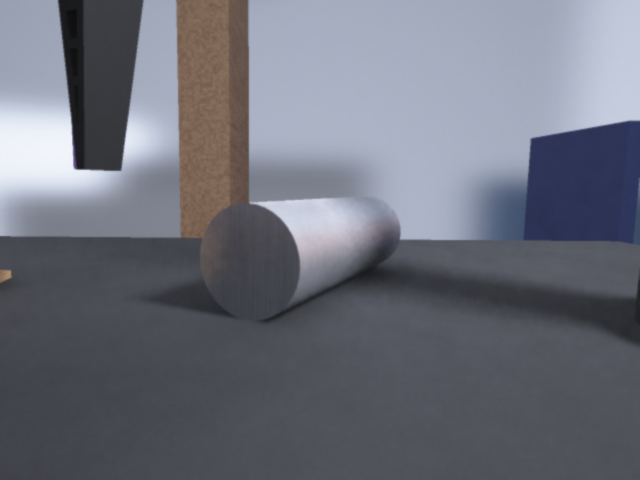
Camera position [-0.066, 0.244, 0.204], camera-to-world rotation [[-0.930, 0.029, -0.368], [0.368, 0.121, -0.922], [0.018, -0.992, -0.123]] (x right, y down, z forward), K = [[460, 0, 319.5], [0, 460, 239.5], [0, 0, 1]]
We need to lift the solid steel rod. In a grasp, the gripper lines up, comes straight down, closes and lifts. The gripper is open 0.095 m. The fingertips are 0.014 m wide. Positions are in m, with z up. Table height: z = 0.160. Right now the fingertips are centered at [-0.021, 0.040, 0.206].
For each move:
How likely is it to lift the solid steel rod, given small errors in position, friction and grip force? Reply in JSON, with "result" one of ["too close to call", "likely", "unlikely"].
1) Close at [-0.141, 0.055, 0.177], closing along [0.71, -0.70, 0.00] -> {"result": "likely"}
